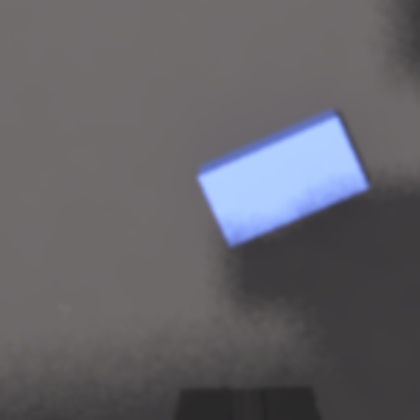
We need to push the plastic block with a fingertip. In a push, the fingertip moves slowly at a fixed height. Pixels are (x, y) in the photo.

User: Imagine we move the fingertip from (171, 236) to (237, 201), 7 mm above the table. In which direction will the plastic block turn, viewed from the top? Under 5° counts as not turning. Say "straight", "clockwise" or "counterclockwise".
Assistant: straight
